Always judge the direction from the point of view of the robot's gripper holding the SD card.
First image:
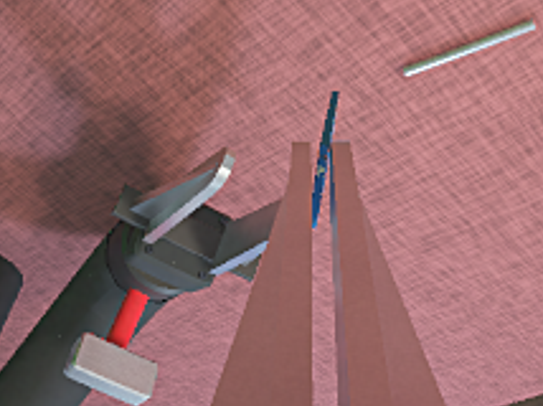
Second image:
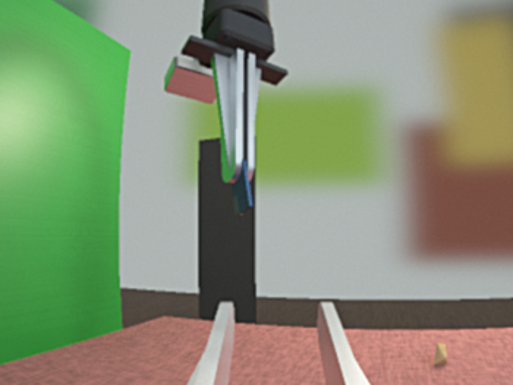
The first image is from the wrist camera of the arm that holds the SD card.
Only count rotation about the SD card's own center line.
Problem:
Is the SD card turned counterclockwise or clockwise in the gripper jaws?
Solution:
Clockwise
